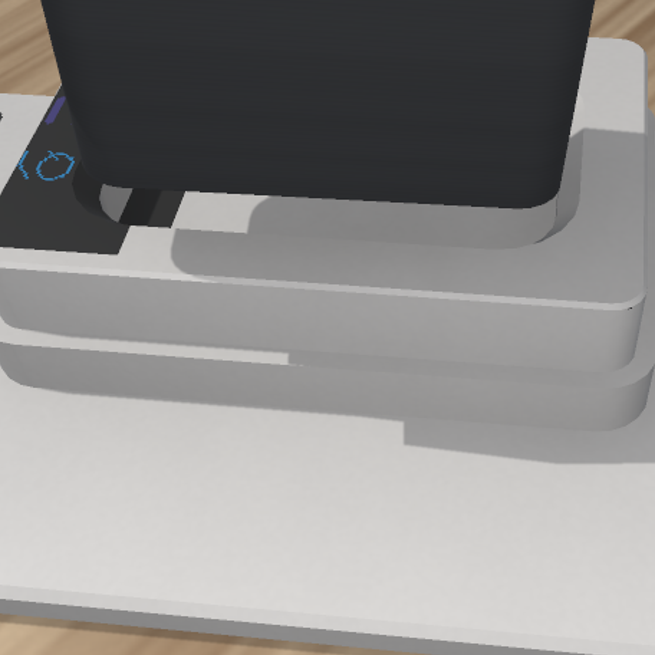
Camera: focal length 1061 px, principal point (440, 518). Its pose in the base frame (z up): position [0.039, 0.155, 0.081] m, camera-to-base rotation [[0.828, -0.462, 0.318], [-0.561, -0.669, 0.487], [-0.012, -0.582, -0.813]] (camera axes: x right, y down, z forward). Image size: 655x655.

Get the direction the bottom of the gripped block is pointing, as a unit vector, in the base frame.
[-0.05, 0.05, -1.00]
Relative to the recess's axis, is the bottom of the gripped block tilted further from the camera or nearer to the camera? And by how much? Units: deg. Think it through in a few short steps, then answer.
If it were straight, the gripped block would be seen about 56° from end-on
It's seen about 55° from end-on
Its rear end leans 56 - 55 = 1° nearer to the camera, so its bottom points further from the camera
So: 1° further
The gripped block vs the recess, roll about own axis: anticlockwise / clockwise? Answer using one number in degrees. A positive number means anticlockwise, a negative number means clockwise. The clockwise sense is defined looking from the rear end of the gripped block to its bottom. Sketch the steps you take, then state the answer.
Across its bottom, its midline runs from (98, 109) to (555, 135)
Matched to the recess, that would run from (104, 94) to (555, 151)
So it's rolled about 6° anticlockwise
So: +6
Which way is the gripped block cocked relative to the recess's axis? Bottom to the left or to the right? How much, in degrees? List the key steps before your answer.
Bottom at (329, 122)
10 mm back along its center line: (326, 14)
If it were straight, that would be at (317, 13)
The difference has a component of 9.0 px to the right
At about 12.42 px/mm, that's 9.0 / 12.42 = 0.7 mm
Its rear end leans asin(0.7 / 10) = 4° that way, so its bottom points to the left
So: 4° left
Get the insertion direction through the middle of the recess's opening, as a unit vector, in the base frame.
[0.00, 0.00, -1.00]
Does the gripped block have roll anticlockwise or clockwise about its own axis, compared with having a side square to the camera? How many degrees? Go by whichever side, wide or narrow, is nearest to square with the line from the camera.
4° clockwise
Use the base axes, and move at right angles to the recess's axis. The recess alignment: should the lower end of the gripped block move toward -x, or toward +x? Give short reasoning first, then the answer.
Move to the right ≈ 0.4 mm, along [0.89, -0.46, 0.00]
Move further from the camera ≈ 7.9 mm, along [0.46, 0.89, 0.00]
x: 0.4 × 0.89 + 7.9 × 0.46 = 4.0 mm
So: +x
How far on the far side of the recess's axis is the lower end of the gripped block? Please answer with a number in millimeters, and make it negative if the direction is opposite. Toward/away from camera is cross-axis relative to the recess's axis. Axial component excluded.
-7.9
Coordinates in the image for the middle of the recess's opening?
(335, 139)
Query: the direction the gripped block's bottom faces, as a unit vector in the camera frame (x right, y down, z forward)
[-0.06, 0.57, 0.82]
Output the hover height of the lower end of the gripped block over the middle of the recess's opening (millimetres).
7.1
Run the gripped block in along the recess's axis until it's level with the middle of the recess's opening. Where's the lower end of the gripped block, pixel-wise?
(336, 190)
